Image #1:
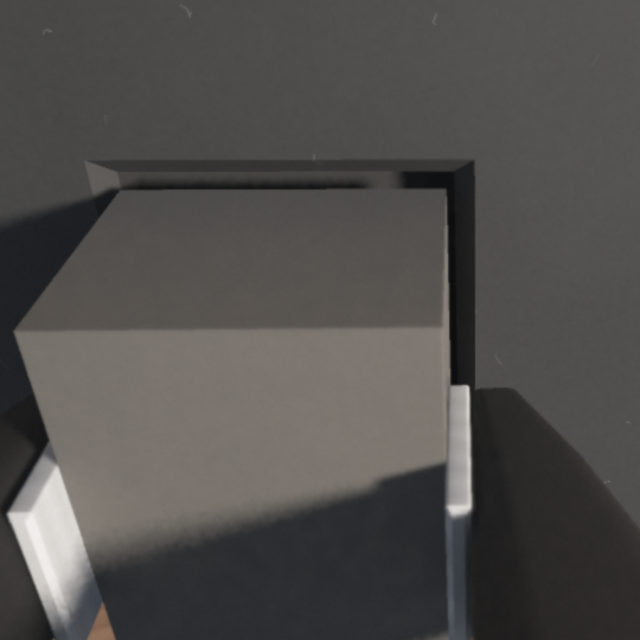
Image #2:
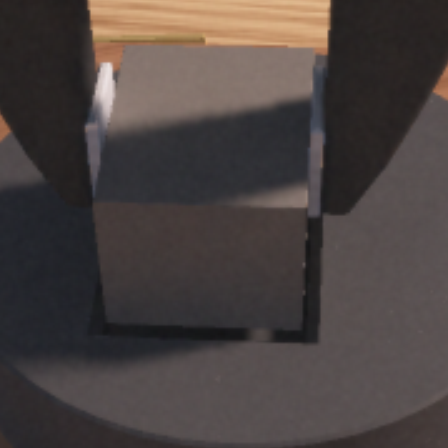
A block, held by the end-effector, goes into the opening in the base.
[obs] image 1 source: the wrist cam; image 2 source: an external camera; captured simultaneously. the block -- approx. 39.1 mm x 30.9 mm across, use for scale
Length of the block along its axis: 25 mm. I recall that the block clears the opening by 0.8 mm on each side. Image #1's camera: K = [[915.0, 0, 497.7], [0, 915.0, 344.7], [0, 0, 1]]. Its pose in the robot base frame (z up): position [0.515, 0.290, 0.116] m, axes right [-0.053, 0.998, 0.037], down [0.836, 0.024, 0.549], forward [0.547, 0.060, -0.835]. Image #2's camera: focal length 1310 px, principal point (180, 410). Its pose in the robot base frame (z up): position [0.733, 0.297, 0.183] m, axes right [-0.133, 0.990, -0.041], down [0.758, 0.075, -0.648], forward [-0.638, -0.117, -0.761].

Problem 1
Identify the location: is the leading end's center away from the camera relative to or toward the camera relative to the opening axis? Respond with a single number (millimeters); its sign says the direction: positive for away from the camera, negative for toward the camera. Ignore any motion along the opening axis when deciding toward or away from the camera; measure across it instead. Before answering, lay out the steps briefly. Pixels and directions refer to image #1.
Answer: Image #1: leading end at (305, 358), opening at (305, 356)
Image #2: leading end at (212, 243), opening at (212, 243)
Let g be the gap along the axis, d the offset away from image #1's camera, and s the offset to the right in image #1
s ≈ 0.1 mm
In image #1 it looks 0.2 mm out along the axis: 0.57 g + 0.82 d = 0.2
In image #2 it looks 0.1 mm out along the axis: 0.74 g - 0.62 d - 0.26 s = 0.1
Solving: g = 0.2 mm, d = 0.1 mm
So: 0.1

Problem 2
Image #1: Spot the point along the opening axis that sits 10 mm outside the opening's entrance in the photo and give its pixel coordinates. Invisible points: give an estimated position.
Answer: (291, 413)

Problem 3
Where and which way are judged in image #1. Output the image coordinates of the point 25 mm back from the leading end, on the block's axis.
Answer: (264, 523)

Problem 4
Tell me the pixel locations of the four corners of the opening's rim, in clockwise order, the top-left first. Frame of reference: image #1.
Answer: (110, 180), (454, 179), (459, 494), (185, 499)

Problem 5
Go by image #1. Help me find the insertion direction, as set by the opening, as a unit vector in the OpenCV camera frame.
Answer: [-0.04, -0.55, 0.84]

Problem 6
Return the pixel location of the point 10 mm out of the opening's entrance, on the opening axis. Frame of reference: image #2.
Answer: (211, 197)

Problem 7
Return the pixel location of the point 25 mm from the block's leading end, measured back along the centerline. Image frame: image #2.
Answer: (209, 121)

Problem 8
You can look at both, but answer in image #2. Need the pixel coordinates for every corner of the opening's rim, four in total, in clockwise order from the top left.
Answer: (130, 163), (313, 168), (306, 334), (101, 327)

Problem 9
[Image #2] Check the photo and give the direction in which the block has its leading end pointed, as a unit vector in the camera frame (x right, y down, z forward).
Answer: [0.04, 0.65, 0.76]

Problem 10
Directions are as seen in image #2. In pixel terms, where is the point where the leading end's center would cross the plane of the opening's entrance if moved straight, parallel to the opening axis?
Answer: (213, 243)

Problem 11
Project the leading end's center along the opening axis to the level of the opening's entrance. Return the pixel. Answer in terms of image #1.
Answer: (305, 357)
